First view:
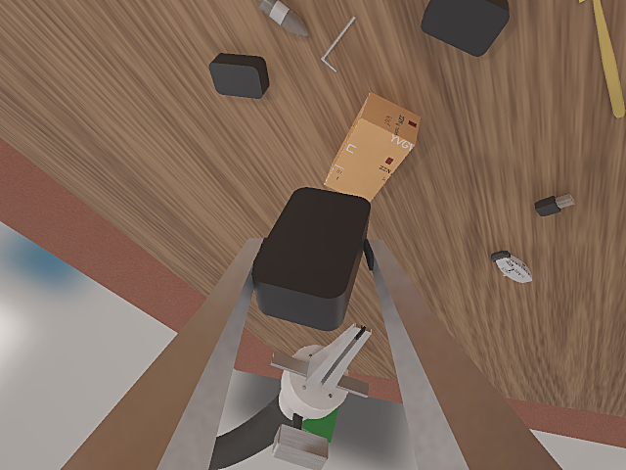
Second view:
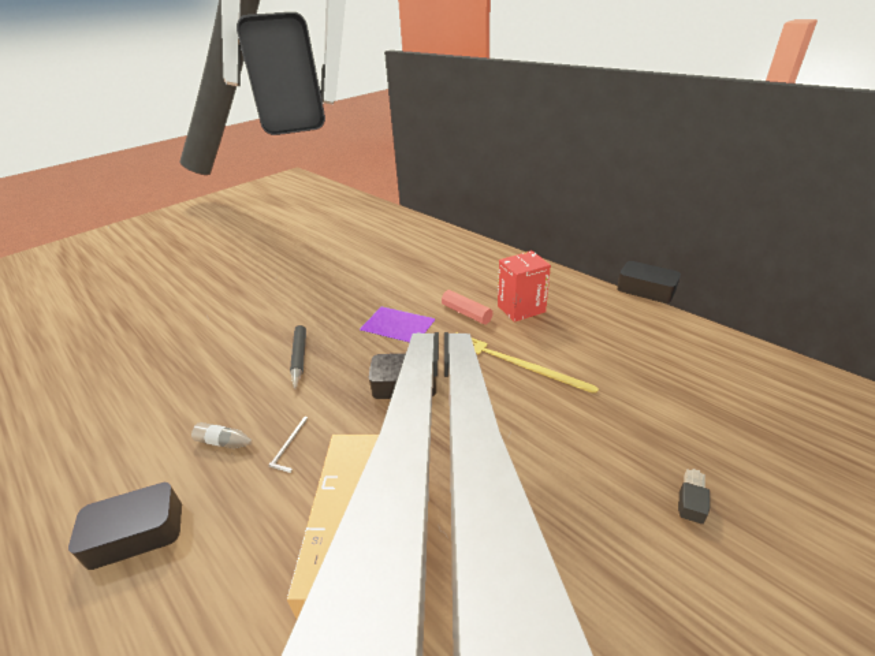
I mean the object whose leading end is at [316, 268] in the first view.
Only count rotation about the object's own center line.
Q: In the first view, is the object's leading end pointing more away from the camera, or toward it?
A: away
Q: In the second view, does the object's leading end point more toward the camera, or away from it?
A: toward
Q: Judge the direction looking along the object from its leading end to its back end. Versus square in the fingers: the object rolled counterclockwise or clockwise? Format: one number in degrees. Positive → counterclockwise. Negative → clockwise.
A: 17
